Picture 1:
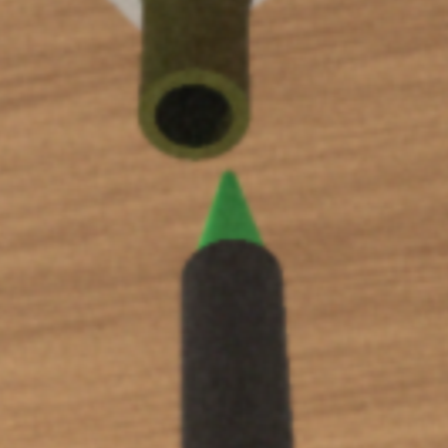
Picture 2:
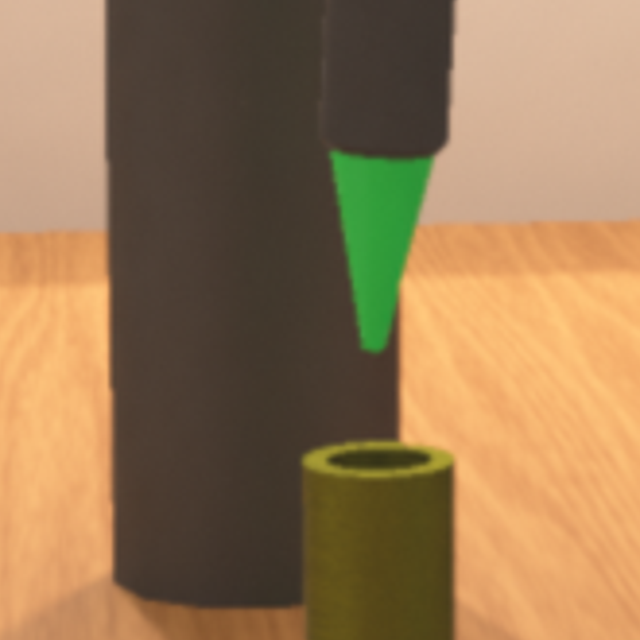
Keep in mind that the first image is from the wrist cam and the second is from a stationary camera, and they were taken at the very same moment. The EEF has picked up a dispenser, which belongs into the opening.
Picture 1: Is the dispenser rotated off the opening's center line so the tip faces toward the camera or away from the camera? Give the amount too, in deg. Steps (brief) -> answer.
Tip at (228, 176)
30 mm back along its center line: (234, 357)
If it were straight, that would be at (228, 370)
The difference has a component of 12.6 px toward the camera
At about 7.01 px/mm, that's 12.6 / 7.01 = 1.8 mm
Its tail end leans asin(1.8 / 30) = 3° that way, so its tip points away from the camera
Answer: away, 3 degrees

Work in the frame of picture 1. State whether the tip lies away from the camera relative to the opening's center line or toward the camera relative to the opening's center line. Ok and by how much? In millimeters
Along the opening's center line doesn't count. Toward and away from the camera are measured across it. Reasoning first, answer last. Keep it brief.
Picture 1: tip at (228, 176), opening at (193, 116)
Picture 2: tip at (373, 348), opening at (379, 459)
Let g be the gap along the axis, d the offset away from picture 1's camera, and s the offset to the right in picture 1
s ≈ 4.0 mm
In picture 1 it looks 6.5 mm out along the axis: 0.61 g + 0.79 d - 0.01 s = 6.5
In picture 2 it looks 9.4 mm out along the axis: 0.97 g + 0.02 d - 0.22 s = 9.4
Solving: g = 10.6 mm, d = 0.1 mm
Answer: away, 0.1 mm
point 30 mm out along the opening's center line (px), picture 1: (190, 295)
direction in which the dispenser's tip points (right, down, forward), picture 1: [-0.03, -0.72, 0.70]
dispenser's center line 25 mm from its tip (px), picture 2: (388, 56)
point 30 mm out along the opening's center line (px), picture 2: (376, 115)
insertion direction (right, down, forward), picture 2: [-0.02, 0.99, 0.17]
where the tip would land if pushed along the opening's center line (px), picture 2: (374, 469)
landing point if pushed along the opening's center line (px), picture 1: (228, 117)
